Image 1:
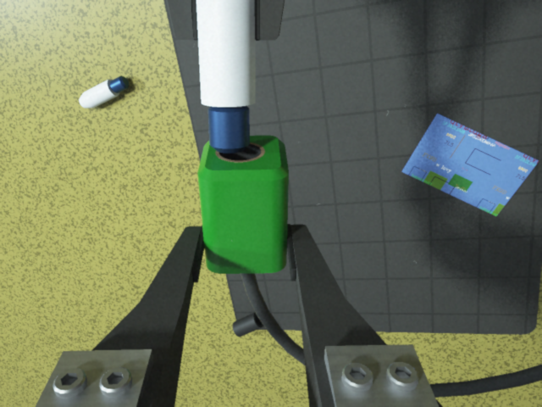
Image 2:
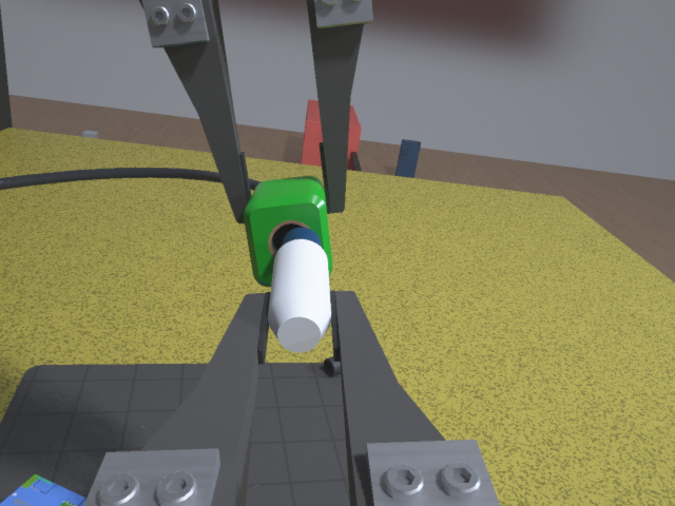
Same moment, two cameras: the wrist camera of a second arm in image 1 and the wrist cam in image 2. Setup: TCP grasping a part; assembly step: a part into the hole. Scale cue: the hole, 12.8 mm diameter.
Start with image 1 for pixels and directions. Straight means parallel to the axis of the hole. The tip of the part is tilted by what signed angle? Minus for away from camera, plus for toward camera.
+9°
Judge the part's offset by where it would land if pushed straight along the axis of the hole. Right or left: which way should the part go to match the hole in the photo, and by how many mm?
Right, 3.1 mm
